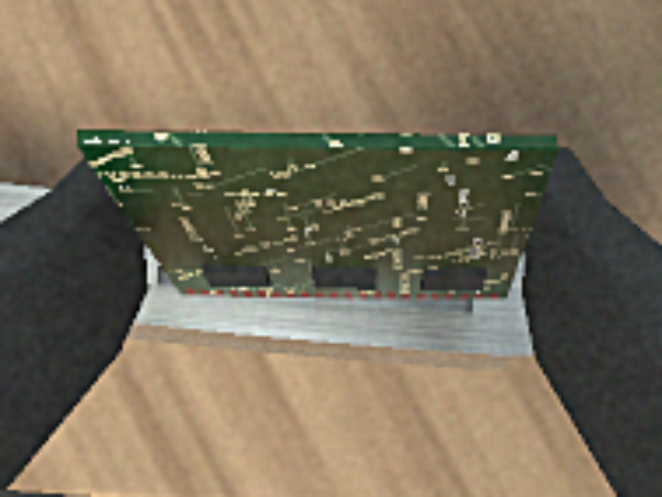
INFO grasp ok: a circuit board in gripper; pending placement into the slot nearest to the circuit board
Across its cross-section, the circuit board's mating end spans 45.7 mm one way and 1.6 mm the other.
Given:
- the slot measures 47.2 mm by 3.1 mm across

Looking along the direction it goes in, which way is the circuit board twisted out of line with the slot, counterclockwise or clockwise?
It's twisted 3° counterclockwise out of line.

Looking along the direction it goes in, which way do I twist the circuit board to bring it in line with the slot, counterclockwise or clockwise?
Twist it 3° clockwise.

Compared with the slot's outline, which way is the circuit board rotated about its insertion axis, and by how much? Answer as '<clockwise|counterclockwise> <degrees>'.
counterclockwise 3

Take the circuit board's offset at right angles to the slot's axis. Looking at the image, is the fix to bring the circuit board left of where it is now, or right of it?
The fix is to bring it left.

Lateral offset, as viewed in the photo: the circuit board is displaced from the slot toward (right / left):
Right

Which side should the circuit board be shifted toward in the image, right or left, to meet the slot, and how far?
Left, 3 mm

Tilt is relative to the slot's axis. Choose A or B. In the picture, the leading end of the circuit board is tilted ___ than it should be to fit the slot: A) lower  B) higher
A

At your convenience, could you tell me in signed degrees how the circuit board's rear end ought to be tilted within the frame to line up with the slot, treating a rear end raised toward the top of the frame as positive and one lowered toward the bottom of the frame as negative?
-5°

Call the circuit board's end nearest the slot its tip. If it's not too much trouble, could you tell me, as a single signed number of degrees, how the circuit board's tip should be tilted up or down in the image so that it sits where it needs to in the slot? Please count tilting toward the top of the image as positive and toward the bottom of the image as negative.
+5°

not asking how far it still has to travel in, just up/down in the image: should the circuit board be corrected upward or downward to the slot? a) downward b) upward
b

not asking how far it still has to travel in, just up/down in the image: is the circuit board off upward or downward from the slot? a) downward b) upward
a

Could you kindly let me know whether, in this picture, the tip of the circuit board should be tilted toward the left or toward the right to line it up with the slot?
The tip should be tilted toward the left.

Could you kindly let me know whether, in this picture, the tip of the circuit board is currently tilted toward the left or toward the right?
The tip is tilted toward the right.
